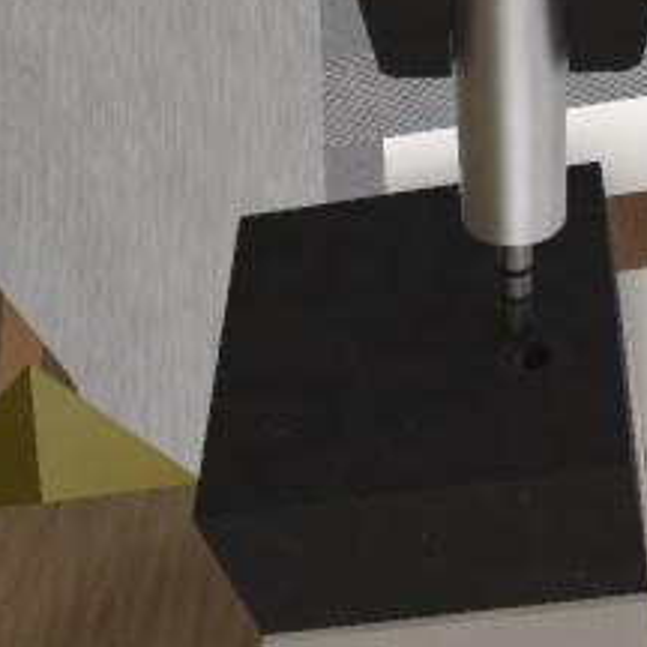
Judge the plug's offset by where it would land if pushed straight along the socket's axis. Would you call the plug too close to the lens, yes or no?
No

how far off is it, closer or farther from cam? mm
farther, 4 mm

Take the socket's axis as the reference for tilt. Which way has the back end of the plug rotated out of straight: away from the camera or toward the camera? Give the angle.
Away from the camera, 6°

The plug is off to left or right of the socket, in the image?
Left

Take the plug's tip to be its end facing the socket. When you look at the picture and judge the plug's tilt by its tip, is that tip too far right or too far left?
The tip is too far left.
